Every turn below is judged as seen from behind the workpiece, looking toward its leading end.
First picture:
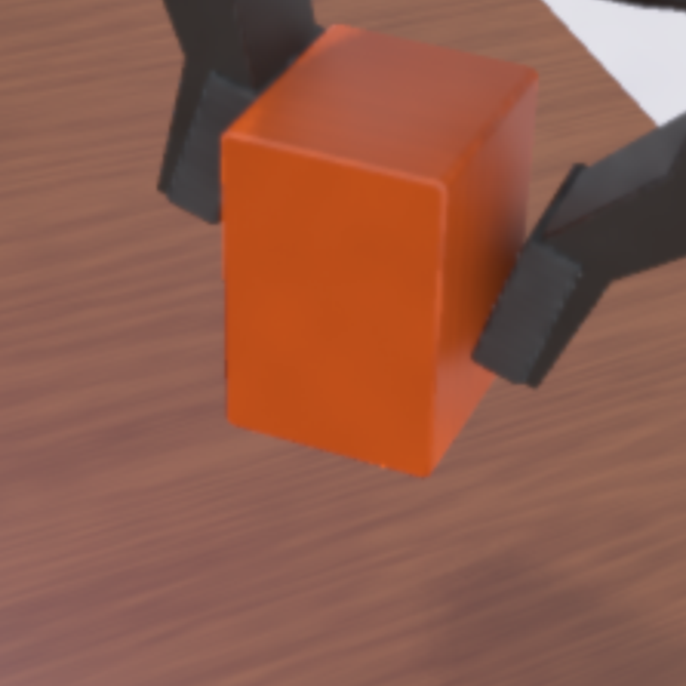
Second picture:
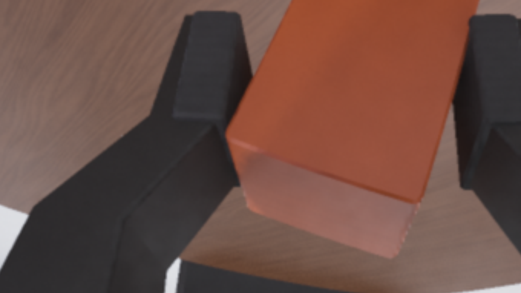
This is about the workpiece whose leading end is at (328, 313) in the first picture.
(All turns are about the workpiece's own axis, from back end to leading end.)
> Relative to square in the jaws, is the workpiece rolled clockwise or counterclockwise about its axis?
Clockwise

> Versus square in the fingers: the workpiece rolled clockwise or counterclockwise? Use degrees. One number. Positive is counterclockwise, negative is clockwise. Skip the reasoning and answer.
-18
